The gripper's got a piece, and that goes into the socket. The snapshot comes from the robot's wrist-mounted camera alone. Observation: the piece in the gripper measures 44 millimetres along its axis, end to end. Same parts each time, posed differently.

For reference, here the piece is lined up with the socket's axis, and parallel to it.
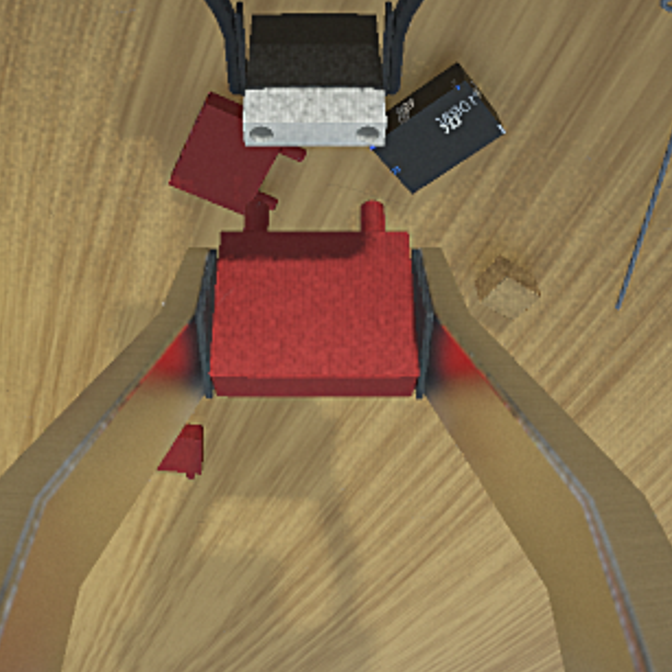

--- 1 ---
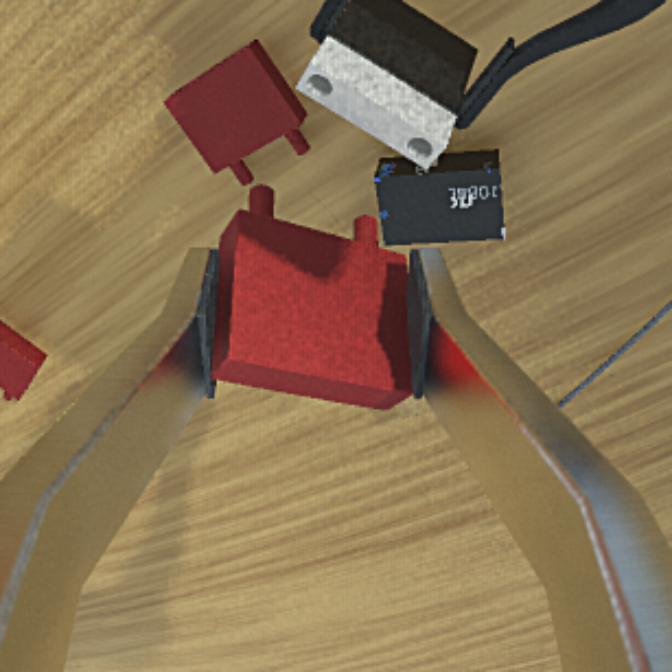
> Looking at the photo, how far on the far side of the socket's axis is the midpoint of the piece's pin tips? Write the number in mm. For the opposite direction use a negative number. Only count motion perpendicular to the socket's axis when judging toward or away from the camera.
20

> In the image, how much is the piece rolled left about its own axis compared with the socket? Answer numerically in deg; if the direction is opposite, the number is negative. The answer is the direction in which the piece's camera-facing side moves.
-3

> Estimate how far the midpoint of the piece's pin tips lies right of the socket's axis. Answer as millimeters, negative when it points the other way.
-2
